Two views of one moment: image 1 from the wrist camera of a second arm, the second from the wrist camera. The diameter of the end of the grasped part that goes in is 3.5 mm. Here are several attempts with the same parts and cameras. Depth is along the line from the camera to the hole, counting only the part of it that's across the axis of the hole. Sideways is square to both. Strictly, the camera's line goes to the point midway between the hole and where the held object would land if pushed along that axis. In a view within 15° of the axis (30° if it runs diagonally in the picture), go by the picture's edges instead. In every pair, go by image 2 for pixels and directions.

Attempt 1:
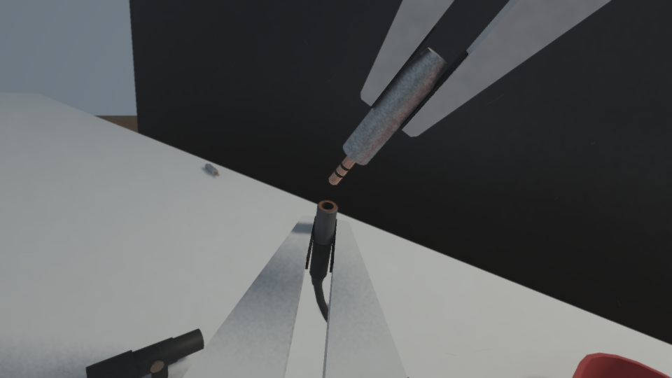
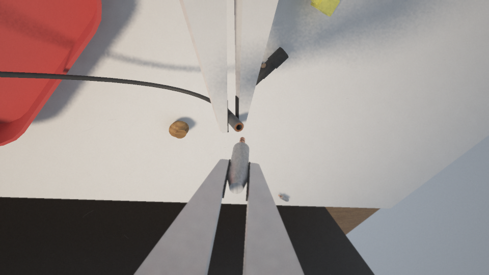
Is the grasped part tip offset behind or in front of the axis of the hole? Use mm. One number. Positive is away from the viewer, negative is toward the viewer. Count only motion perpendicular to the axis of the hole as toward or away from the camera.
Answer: 4
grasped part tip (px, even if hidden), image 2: [242, 139]
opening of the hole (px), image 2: [239, 127]
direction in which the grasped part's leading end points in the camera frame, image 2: [0.05, -0.44, 0.90]
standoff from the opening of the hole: 6 mm

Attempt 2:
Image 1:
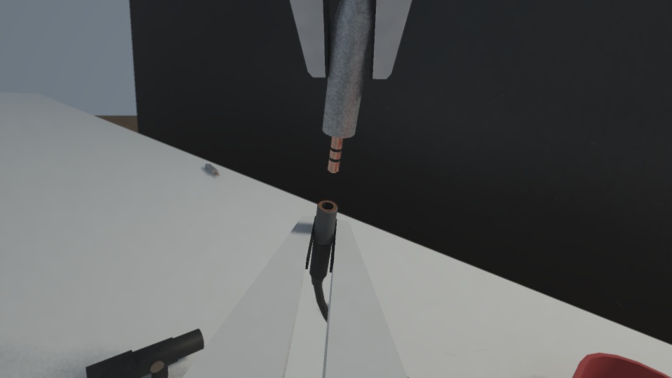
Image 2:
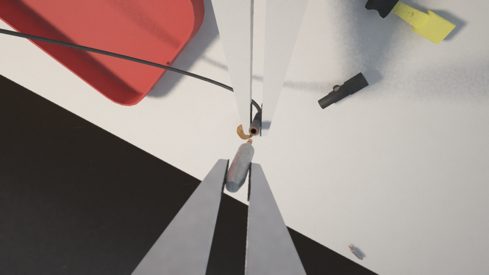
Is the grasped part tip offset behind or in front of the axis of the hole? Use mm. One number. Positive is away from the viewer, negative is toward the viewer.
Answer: 1
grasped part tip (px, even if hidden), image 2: [250, 140]
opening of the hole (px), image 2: [253, 131]
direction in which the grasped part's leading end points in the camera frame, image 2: [0.18, -0.40, 0.90]
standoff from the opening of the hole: 13 mm

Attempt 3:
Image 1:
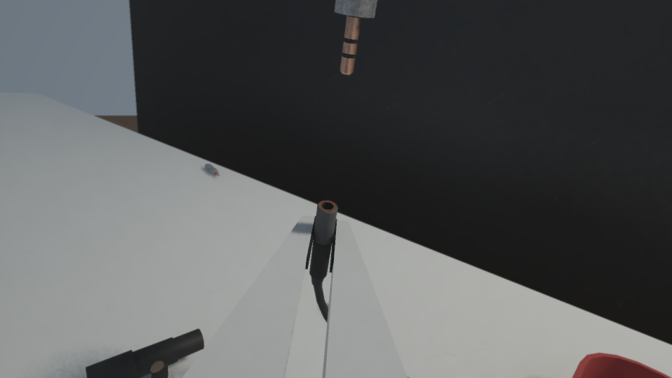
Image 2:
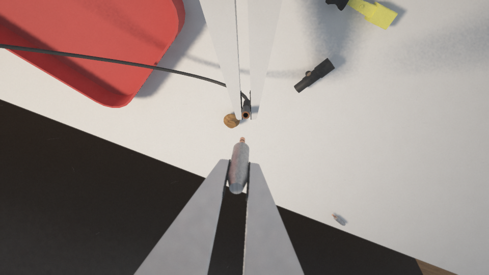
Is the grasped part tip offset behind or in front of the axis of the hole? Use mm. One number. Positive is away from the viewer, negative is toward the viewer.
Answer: 0
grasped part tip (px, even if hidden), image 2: [242, 139]
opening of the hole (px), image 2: [245, 115]
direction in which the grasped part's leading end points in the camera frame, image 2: [0.05, -0.44, 0.90]
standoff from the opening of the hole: 45 mm

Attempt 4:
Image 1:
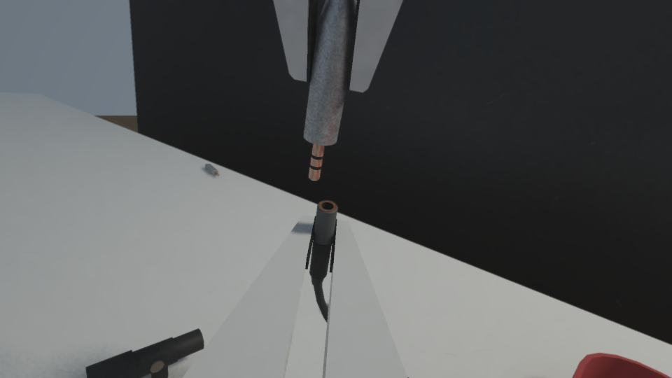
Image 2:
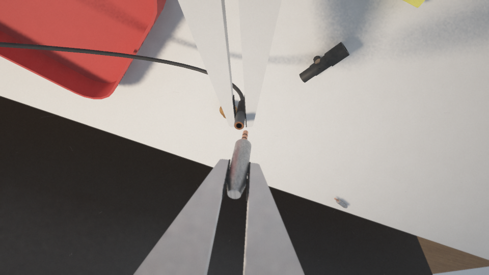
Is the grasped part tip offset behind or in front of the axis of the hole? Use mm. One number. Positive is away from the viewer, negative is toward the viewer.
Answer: -4
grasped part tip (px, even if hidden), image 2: [245, 132]
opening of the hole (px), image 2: [239, 125]
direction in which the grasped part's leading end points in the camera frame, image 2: [0.11, -0.59, 0.80]
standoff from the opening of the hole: 12 mm
